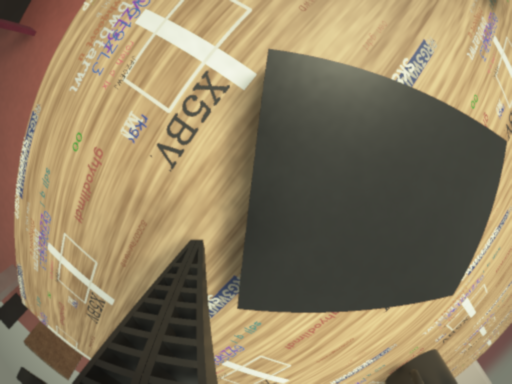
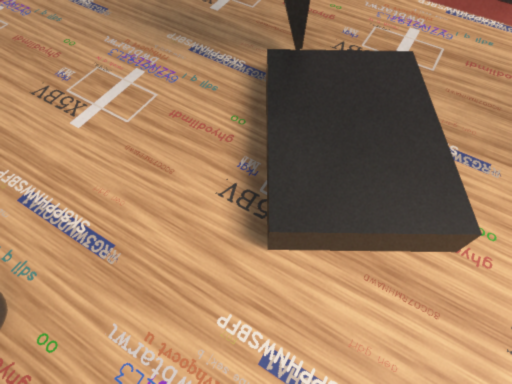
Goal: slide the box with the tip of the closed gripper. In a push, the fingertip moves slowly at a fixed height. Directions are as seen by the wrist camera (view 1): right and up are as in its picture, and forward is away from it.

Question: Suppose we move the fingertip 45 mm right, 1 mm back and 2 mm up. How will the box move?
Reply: It slides along with almost no turn.
